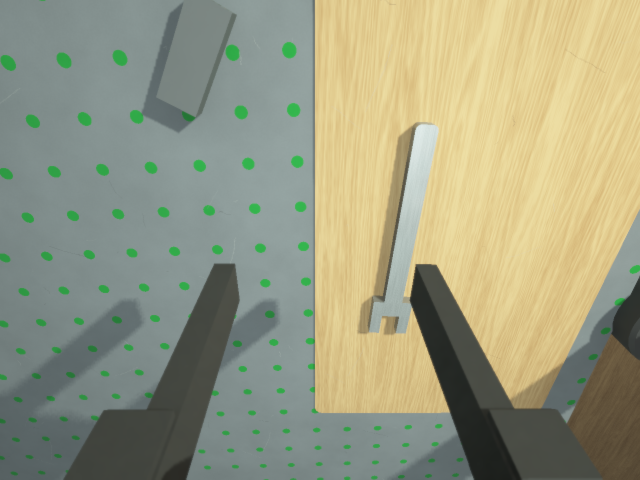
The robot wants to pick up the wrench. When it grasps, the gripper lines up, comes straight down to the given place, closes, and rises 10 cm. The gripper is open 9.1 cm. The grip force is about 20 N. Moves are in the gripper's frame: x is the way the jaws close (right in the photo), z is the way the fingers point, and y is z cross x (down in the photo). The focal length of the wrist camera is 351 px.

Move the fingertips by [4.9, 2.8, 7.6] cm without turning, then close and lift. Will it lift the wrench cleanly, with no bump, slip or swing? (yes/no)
yes

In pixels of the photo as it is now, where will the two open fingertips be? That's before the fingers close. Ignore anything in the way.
[327, 252] and [447, 253]

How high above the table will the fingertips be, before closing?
0.5 cm

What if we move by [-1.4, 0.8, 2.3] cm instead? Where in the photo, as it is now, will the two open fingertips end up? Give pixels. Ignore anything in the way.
[223, 268] and [377, 269]

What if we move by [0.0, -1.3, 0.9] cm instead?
[238, 250] and [411, 251]
